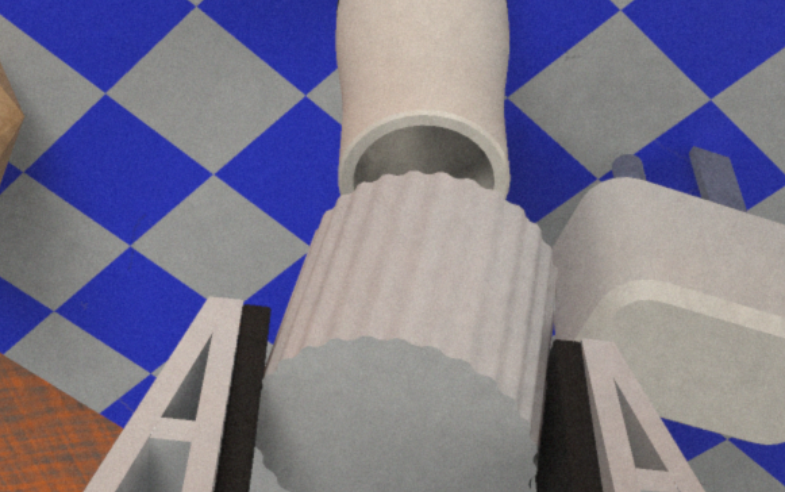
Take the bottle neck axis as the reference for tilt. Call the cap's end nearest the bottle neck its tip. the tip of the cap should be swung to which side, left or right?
left
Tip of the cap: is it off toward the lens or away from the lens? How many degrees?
Away from the lens, 3°
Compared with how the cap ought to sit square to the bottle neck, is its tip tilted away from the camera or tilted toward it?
Away from the camera
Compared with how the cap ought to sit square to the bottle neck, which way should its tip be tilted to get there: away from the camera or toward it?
Toward it
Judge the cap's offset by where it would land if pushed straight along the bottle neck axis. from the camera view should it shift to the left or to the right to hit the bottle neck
to the left
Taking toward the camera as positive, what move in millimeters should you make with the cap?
1.7 mm
